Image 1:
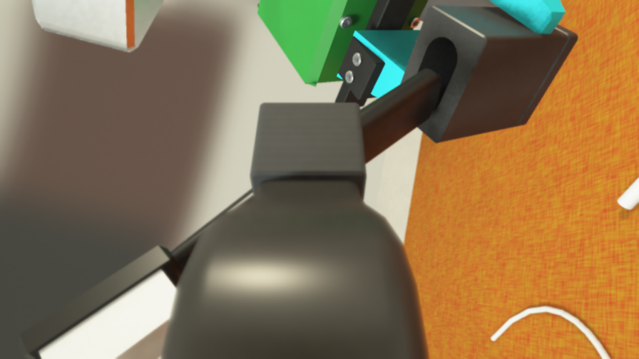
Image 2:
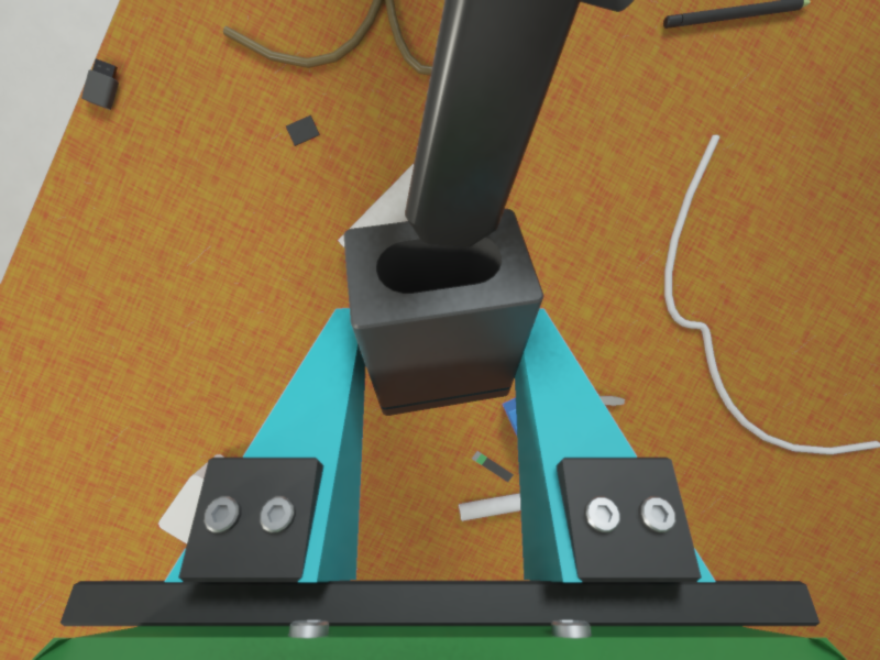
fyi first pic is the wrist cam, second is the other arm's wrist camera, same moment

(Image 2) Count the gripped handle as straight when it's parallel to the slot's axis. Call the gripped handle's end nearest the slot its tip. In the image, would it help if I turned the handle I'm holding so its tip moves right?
Yes
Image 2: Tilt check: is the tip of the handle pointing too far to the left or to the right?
left
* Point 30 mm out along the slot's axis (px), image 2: (438, 91)
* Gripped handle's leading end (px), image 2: (446, 239)
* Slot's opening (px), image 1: (433, 76)
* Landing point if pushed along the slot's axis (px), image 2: (446, 245)
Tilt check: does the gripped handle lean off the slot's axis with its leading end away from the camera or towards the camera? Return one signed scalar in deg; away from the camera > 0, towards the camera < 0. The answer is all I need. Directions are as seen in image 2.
-15
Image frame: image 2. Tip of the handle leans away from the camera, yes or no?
No
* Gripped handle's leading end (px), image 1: (434, 89)
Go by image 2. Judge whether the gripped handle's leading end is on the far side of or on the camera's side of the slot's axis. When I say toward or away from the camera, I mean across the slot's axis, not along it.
Far side
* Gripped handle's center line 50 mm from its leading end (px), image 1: (294, 184)
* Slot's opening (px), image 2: (439, 262)
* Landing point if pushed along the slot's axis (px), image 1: (438, 88)
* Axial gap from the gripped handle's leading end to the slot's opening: 1.6 mm
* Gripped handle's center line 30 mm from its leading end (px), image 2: (502, 39)
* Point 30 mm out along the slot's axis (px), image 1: (345, 84)
